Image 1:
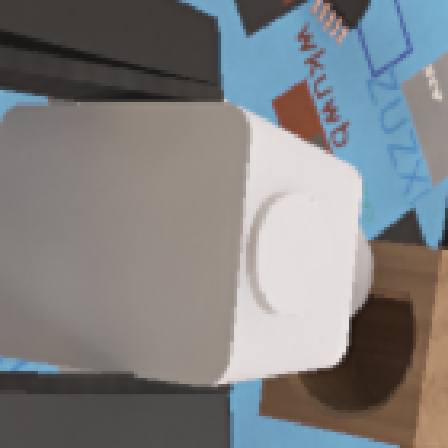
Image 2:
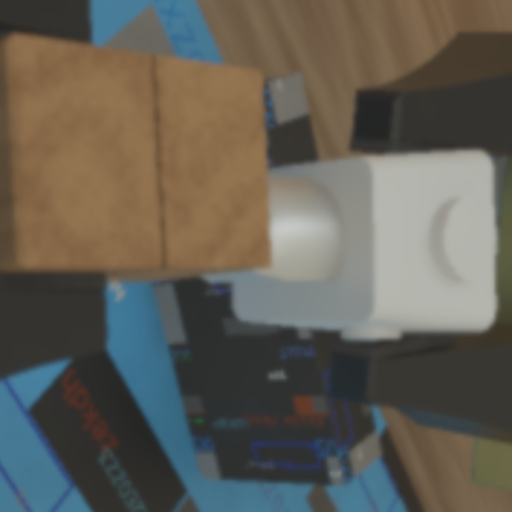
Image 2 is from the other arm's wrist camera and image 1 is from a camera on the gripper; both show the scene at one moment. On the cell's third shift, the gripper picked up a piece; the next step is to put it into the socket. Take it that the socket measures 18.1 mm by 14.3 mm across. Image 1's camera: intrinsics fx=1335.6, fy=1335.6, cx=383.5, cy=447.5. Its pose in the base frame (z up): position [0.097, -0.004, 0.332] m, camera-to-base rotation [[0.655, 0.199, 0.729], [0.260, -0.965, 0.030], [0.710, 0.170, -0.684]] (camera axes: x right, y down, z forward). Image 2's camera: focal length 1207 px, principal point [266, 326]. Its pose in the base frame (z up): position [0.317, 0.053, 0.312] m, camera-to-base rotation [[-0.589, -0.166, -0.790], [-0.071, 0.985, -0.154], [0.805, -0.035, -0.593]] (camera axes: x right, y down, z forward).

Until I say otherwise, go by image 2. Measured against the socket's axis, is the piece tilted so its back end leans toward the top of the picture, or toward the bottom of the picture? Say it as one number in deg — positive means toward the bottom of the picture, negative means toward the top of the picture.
0
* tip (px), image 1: [329, 271]
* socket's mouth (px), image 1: [345, 336]
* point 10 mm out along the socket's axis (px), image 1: [295, 331]
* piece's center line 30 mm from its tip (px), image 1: [152, 244]
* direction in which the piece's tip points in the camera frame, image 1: [0.55, -0.02, 0.84]
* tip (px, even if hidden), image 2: [215, 242]
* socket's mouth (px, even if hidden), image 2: [204, 181]
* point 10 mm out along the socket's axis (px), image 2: [263, 185]
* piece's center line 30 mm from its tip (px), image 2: [374, 244]
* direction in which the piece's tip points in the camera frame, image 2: [-0.73, 0.03, -0.68]
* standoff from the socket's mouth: 2.8 mm
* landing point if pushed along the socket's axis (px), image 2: [198, 241]
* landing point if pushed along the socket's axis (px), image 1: [342, 273]

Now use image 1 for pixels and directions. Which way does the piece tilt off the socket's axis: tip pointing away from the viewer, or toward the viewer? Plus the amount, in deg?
0°
